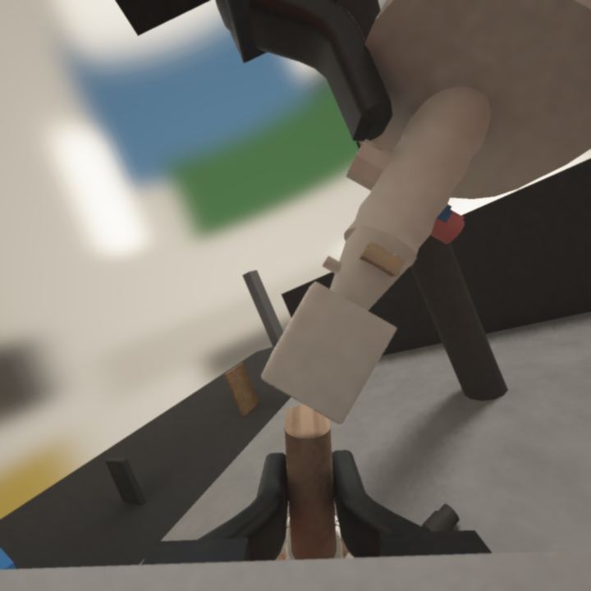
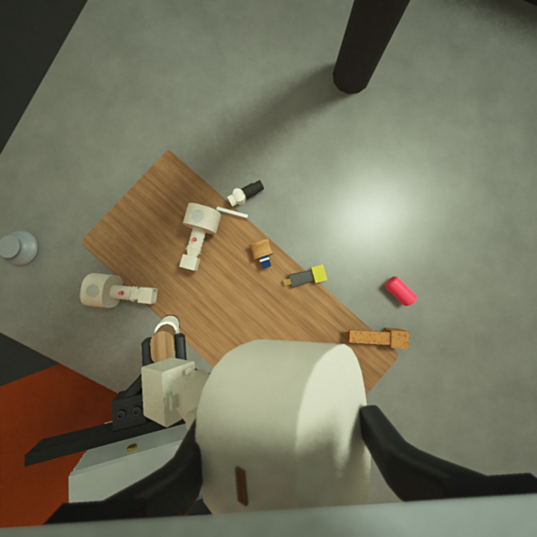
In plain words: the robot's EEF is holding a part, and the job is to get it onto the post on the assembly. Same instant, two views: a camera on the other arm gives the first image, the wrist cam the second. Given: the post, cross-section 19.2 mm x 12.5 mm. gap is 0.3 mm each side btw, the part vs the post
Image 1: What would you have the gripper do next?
Swing the part's back end 33° to the left, pivoting on its leading end. Shift the part 0.0011 m to the right and 0.0154 m further from the camera. Then guide it straight on.
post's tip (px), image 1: (307, 419)
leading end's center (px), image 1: (300, 381)
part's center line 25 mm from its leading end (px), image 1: (356, 284)
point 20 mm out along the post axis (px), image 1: (303, 349)
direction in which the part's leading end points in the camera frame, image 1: [-0.50, 0.87, 0.00]
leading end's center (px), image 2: (159, 385)
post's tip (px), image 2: (162, 347)
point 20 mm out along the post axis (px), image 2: (158, 356)
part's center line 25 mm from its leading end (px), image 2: (186, 394)
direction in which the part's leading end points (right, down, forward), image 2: [-0.79, 0.13, 0.60]
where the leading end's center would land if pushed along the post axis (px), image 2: (161, 374)
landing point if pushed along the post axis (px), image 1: (304, 453)
